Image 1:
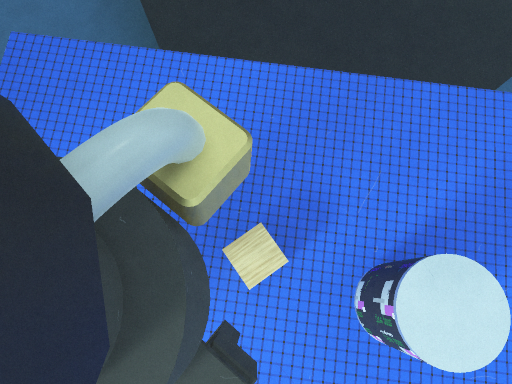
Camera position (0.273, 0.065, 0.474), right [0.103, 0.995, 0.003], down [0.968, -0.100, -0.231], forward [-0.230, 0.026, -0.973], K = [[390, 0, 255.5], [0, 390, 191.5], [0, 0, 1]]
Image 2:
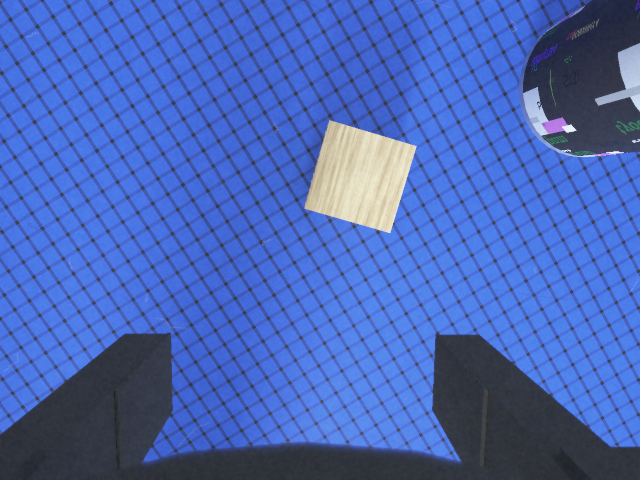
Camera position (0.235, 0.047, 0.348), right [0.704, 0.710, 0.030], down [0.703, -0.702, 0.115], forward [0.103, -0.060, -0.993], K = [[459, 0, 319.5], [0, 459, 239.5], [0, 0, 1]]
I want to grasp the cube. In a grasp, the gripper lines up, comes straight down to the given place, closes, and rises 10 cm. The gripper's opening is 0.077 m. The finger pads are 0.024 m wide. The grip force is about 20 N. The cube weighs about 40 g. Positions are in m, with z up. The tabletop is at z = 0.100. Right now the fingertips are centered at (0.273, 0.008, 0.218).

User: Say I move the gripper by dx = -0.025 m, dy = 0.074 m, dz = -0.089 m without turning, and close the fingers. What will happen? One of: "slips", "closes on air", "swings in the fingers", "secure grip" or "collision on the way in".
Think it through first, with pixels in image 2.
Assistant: Open fingertips: (296, 152) and (458, 155)
Their height above the table: 0.029 m
Way in: clear.
The fingers overlap it by 0.012 m from their tips.
Width at the pads: 0.045 m
Once gripped, the pads press on it about 5° from head-on.
Weight: about 40 g
Center of mass: (355, 178), 0.012 m horizontally from the middle of where it's gripped
The pads can hold that.
Answer: secure grip

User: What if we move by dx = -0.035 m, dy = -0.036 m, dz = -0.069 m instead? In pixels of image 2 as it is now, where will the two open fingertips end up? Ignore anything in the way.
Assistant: (102, 312) and (278, 313)

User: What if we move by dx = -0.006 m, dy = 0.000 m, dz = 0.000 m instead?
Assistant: (157, 358) and (420, 359)
